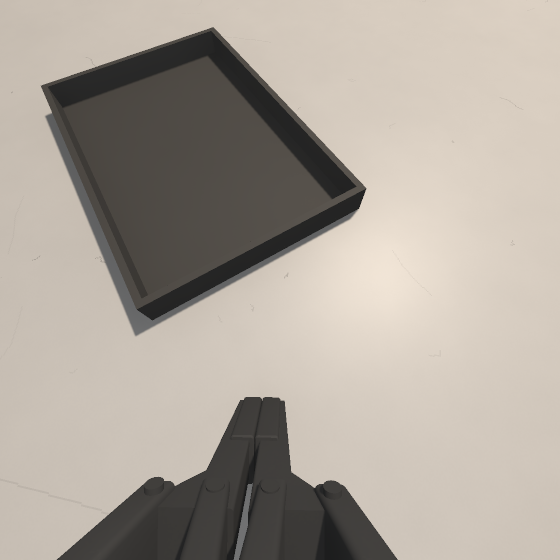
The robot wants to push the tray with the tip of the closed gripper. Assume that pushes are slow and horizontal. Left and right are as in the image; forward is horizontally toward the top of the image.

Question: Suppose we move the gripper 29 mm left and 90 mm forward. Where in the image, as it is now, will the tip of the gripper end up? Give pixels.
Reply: [215, 241]

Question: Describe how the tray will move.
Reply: It slides along with almost no turn.

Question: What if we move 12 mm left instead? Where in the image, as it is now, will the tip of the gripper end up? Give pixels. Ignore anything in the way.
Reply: [234, 415]

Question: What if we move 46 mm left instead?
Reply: [158, 415]
